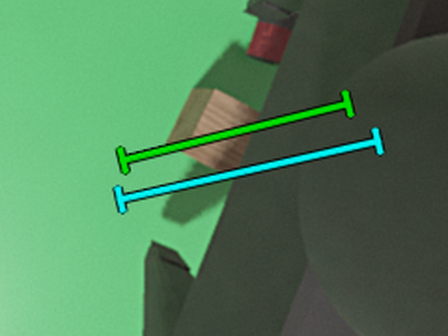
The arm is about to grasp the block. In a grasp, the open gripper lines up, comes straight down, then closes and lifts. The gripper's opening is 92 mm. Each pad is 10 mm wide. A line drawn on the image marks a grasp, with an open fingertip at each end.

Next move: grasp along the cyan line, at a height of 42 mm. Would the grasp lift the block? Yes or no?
No
